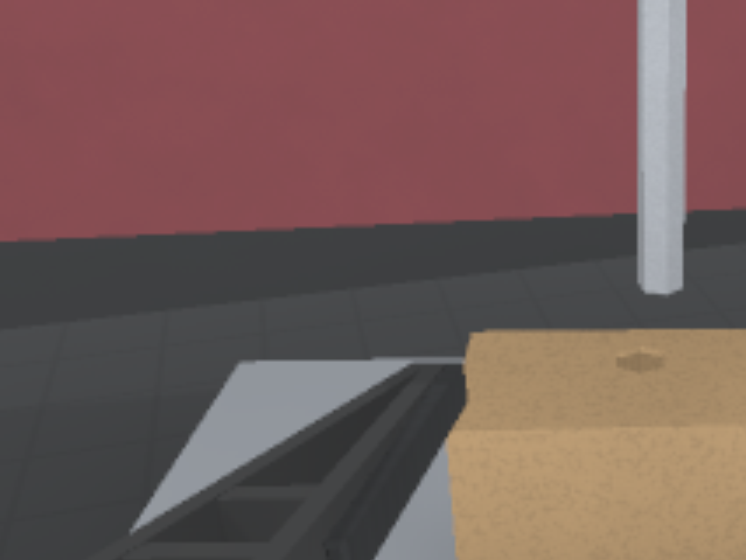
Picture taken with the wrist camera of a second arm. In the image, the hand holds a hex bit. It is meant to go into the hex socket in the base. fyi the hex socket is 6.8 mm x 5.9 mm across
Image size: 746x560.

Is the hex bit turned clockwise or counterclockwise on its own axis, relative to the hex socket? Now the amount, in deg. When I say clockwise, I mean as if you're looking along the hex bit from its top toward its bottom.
Can't tell exactly from this view: somewhere between 2° clockwise and 33° counterclockwise. I'd look again from closer, or from another side.

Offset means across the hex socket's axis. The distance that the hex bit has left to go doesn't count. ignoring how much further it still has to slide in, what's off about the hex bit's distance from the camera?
it's too far
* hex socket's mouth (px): (641, 359)
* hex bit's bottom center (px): (660, 287)
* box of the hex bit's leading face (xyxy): [638, 278, 682, 296]
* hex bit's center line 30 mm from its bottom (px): (661, 76)
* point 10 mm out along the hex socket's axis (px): (640, 295)
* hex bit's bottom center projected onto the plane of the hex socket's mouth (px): (660, 347)
